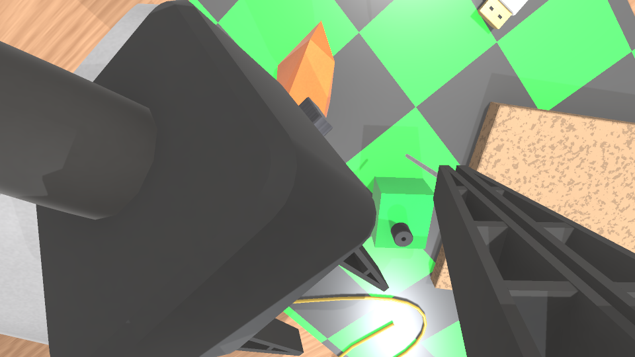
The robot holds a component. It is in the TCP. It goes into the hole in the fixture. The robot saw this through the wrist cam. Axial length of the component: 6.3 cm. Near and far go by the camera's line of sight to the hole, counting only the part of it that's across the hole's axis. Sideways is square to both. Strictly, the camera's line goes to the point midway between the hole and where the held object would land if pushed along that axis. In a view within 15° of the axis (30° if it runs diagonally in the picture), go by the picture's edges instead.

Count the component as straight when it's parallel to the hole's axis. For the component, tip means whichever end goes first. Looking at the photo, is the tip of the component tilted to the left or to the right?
To the left.
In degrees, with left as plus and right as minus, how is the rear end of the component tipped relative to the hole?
-7°
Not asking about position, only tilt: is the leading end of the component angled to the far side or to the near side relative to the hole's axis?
far side
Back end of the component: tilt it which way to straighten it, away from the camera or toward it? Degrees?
Away from the camera, 4°
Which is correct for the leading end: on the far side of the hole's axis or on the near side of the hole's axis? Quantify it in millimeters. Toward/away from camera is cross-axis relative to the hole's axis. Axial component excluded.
48 mm to the near side
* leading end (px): (405, 154)
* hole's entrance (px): (403, 239)
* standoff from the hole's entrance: 7 mm
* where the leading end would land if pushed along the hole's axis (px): (402, 150)
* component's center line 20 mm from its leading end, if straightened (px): (417, 170)
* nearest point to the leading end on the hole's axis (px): (406, 246)
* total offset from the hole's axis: 52 mm
